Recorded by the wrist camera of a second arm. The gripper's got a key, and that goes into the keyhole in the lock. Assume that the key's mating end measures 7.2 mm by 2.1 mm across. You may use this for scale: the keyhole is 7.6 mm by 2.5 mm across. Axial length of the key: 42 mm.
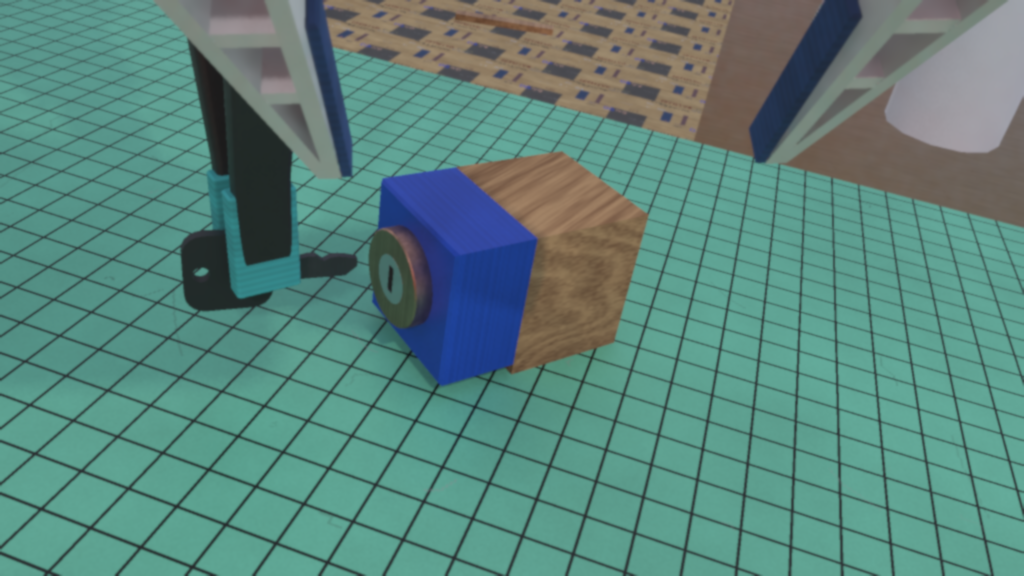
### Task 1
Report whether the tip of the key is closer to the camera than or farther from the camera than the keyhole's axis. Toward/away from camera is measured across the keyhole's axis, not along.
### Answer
farther
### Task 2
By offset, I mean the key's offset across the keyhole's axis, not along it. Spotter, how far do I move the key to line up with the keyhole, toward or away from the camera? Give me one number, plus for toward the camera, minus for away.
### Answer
+4.1 mm
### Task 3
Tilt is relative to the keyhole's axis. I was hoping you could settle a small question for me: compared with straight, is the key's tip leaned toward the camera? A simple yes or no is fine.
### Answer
Yes
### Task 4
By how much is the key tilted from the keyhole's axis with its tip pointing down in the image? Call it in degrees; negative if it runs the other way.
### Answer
7
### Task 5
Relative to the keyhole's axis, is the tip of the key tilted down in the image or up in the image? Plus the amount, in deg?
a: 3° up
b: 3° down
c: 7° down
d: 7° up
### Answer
c
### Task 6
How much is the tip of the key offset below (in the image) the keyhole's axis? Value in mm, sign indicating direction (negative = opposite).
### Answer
-6.5
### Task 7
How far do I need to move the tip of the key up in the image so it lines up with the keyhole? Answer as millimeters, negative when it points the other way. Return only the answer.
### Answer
-6.5
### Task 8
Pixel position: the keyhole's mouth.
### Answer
x=390, y=279
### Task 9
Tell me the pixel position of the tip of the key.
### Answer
x=356, y=260
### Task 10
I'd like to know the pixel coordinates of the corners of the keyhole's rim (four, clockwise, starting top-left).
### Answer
x=389, y=264, x=393, y=269, x=391, y=293, x=387, y=288
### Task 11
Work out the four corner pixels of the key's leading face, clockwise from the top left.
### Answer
x=355, y=254, x=357, y=258, x=357, y=266, x=355, y=262
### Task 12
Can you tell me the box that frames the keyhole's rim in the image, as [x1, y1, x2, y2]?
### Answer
[387, 264, 393, 293]
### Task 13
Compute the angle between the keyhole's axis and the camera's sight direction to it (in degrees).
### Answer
66°
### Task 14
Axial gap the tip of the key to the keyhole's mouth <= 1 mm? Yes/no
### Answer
no
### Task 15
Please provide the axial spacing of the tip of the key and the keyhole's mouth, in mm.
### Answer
6.4 mm
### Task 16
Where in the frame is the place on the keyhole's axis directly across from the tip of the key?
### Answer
x=368, y=284
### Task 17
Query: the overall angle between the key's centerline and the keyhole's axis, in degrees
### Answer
13°
